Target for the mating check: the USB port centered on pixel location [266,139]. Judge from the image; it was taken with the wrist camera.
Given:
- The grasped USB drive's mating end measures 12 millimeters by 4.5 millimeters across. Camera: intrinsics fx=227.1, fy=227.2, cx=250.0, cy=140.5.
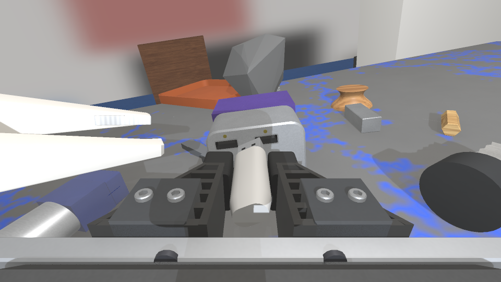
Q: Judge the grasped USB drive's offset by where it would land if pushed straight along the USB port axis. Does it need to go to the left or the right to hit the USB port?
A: right
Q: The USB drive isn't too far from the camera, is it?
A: No, it isn't.
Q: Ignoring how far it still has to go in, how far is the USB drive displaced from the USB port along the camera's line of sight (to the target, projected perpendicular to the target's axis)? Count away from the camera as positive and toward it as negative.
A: -3.3 mm
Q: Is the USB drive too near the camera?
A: Yes
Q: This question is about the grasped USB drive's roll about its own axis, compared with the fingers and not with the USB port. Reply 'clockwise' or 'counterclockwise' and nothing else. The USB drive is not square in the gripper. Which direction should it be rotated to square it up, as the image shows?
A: clockwise
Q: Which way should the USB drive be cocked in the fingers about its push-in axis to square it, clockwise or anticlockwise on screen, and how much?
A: clockwise, 25°
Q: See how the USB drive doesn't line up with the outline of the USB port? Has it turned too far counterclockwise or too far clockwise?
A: counterclockwise
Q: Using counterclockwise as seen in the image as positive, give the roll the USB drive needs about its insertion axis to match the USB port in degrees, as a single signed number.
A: -18
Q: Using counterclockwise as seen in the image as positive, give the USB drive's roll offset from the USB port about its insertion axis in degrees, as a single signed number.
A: 18
